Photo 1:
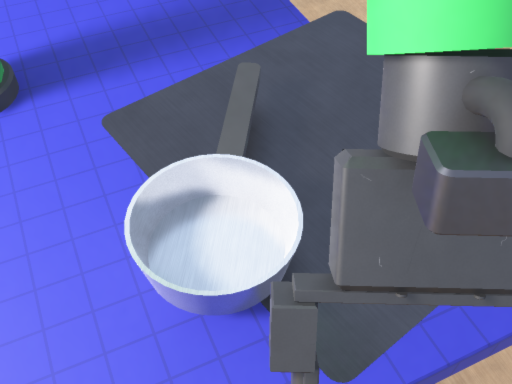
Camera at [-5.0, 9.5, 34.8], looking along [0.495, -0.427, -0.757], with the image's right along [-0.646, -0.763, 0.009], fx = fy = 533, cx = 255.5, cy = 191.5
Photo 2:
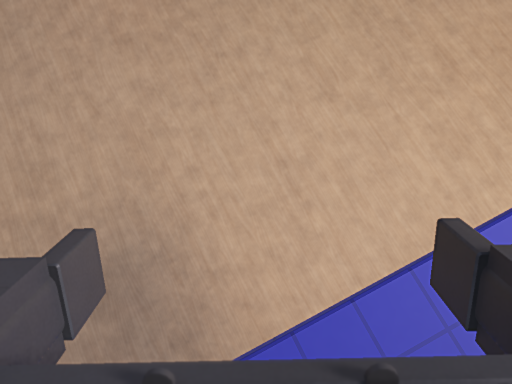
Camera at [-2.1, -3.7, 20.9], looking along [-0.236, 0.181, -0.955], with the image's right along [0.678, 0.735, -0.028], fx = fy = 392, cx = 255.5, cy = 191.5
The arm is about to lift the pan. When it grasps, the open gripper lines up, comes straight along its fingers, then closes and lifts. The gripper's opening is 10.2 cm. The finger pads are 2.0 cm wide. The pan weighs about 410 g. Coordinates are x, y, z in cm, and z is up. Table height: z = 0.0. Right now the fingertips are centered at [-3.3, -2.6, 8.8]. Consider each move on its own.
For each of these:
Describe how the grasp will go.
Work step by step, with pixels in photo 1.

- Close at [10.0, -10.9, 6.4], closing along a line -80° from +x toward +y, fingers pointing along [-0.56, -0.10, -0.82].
Open fingertips: [293, 235] and [374, 151]
Their height above the table: 6.4 cm
Way in: clear.
Between the pads: nothing. They close 3.1 cm to the side of it.
Answer: The fingers miss it, and close on air.

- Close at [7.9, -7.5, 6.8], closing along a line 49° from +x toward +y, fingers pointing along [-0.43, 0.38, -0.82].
Open fingertips: [245, 228] and [401, 232]
Their height above the table: 6.8 cm
Way in: clear.
Between the pads: nothing. They close 2.5 cm short of it.
Answer: The fingers miss it, and close on air.
